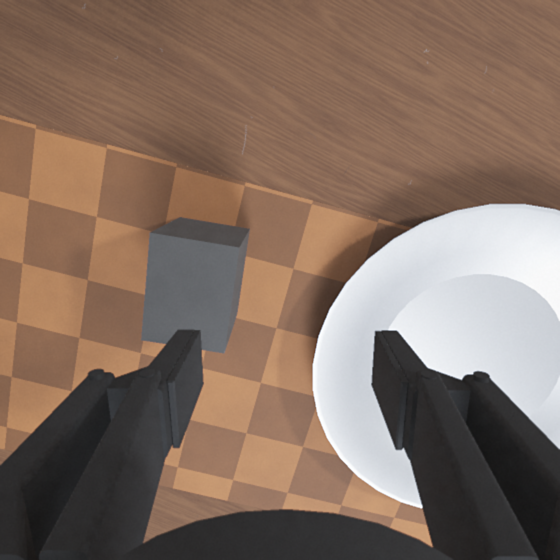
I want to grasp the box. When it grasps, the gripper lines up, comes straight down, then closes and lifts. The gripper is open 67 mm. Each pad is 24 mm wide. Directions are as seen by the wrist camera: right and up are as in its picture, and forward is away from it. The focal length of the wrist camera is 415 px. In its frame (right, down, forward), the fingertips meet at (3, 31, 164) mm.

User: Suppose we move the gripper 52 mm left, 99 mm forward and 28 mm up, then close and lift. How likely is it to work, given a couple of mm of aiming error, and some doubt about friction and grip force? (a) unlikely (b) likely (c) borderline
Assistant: b

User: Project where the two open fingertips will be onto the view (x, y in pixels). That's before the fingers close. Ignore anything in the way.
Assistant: (149, 284) and (254, 284)

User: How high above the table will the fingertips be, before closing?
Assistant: 44 mm

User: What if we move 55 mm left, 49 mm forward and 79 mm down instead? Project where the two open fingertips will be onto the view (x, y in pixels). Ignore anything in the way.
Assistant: (112, 493) and (242, 495)

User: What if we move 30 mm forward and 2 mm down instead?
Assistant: (214, 349) and (358, 350)

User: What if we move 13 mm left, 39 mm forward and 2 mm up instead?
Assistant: (191, 337) and (328, 338)

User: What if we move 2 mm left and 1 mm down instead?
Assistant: (197, 360) and (367, 361)

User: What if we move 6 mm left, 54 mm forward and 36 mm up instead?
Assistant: (210, 269) and (338, 270)

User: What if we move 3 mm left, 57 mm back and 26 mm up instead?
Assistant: (150, 299) and (410, 300)

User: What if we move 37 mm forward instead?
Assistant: (216, 343) and (355, 343)

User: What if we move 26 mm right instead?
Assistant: (268, 357) and (438, 358)
